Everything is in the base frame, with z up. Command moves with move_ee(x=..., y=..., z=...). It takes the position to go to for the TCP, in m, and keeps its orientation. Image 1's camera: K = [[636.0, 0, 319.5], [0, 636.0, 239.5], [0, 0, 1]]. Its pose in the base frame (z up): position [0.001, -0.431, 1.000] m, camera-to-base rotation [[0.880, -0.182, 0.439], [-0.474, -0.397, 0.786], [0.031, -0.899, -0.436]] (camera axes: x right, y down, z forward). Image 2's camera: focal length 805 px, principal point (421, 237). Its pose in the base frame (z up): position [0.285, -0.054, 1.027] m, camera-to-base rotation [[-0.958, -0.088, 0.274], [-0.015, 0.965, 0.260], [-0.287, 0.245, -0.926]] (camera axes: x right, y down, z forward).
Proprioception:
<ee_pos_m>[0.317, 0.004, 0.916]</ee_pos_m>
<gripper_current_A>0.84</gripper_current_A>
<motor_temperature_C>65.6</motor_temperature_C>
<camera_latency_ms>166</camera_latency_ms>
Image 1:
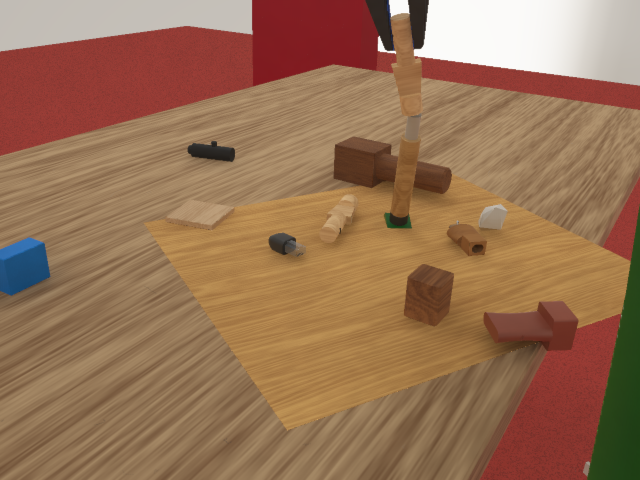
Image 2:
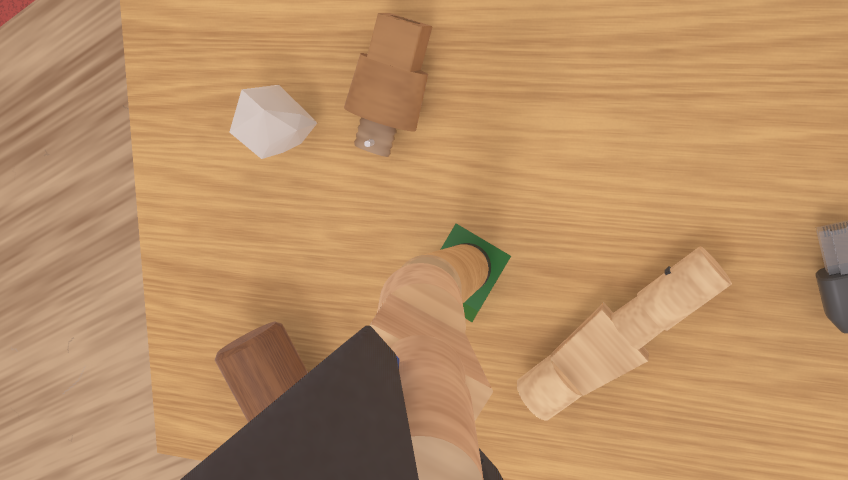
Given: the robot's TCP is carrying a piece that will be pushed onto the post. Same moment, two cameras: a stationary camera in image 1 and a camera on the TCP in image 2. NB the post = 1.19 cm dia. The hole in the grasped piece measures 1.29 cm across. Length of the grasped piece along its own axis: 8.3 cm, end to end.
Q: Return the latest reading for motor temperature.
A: 65.6 C

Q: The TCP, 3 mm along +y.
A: move_ee(x=0.317, y=0.007, z=0.916)
